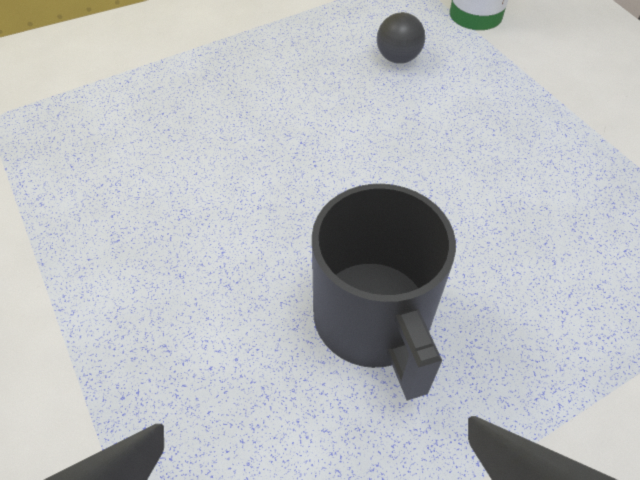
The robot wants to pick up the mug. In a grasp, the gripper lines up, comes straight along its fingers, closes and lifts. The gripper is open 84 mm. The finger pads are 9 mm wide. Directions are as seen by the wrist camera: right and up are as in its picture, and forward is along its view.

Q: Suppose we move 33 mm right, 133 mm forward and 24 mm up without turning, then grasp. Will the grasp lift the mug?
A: Yes

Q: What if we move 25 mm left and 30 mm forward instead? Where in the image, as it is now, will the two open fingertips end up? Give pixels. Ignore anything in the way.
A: (113, 405) and (369, 400)

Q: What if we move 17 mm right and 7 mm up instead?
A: (225, 410) and (529, 403)
